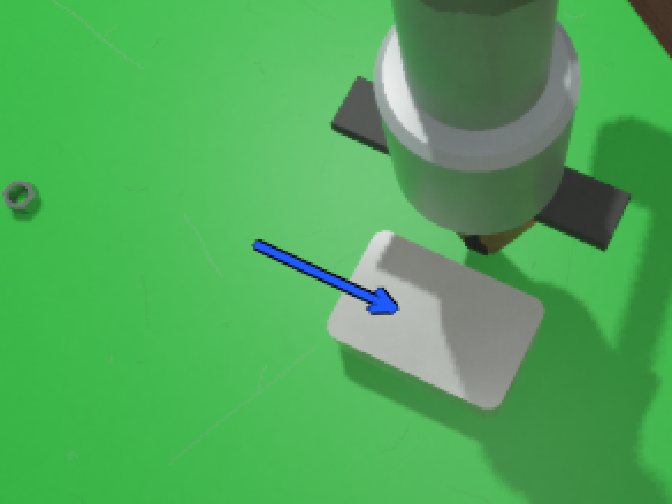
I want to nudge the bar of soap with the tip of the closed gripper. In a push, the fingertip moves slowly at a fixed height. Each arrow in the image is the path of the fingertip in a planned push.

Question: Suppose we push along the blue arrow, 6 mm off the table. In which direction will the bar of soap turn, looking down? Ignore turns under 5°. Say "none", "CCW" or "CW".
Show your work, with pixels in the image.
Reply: The push goes from (257, 245) to (392, 307).
In the image, it goes mostly right.
The center of mass is at (437, 325).
The push's line passes through the center of mass.
Pushing right, through the center of mass, slides it with almost no turn.
Answer: none
